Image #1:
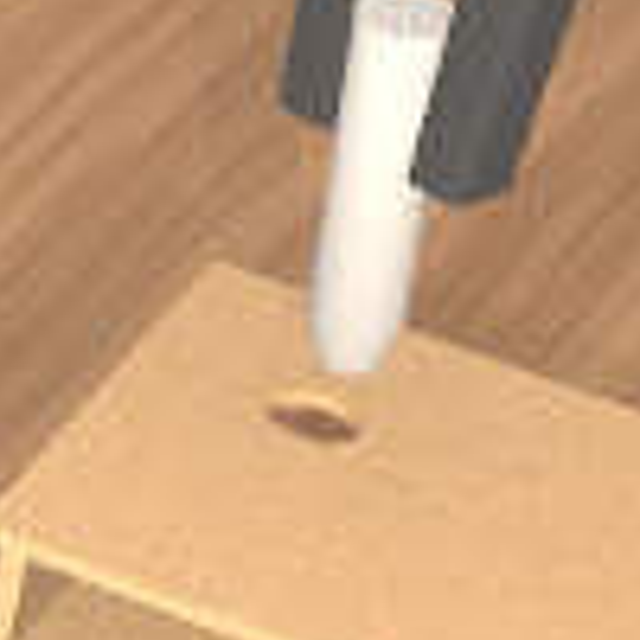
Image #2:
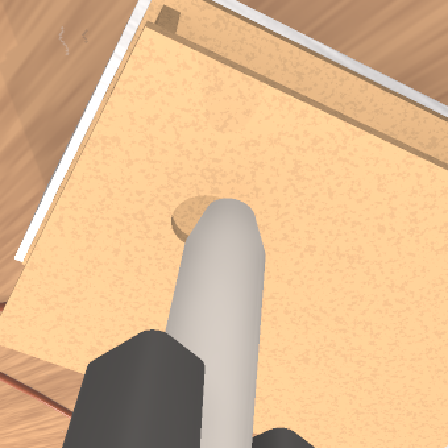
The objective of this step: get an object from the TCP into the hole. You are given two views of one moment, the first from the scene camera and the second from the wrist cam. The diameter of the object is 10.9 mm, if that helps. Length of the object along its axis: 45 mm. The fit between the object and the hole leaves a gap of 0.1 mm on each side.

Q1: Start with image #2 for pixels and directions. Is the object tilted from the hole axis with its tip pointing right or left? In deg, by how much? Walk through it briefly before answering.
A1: Tip at (230, 216)
20 mm back along its center line: (210, 347)
If it were straight, that would be at (228, 339)
The difference has a component of 17.1 px left
At about 8.86 px/mm, that's 17.1 / 8.86 = 1.9 mm
Its tail end leans asin(1.9 / 20) = 5° that way, so its tip points right
Answer: 5° right
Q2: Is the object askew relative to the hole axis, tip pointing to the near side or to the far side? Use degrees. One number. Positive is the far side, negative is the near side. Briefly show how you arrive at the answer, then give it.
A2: Tip at (230, 216)
20 mm back along its center line: (210, 347)
If it were straight, that would be at (228, 339)
The difference has a component of 9.8 px to the far side
At about 5.87 px/mm, that's 9.8 / 5.87 = 1.7 mm
Its tail end leans asin(1.7 / 20) = 5° that way, so its tip points to the near side
Answer: -5
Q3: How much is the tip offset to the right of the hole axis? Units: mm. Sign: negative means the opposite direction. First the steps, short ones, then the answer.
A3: Tip at (230, 216), hole at (206, 223)
Gap along the axis ≈ 4.9 mm
Pushed straight in, it lands at (230, 194)
Its miss has a component of 22.4 px right
Scale that way ≈ 6.54 px/mm
Offset = 22.4 / 6.54 = 3.4 mm
Answer: +3.4
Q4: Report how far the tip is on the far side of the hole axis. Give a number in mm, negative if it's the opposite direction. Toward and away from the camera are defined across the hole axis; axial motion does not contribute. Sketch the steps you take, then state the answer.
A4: Image #2: tip at (230, 216), hole at (206, 223)
Image #1: tip at (348, 356), hole at (313, 416)
Let g be the gap along the axis, d the offset away from image #2's camera, and s the offset to the right in image #2
s ≈ 3.4 mm
In image #2 it looks -1.2 mm out along the axis: 0.68 g + 0.73 d - 0.02 s = -1.2
In image #1 it looks 7.5 mm out along the axis: 0.87 g - 0.49 d + 0.11 s = 7.5
Solving: g = 4.8 mm, d = -6.0 mm
Answer: -6.0
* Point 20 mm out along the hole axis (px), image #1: (354, 263)
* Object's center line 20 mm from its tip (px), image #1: (373, 208)
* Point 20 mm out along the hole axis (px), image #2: (199, 336)
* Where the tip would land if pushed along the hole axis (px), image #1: (338, 392)
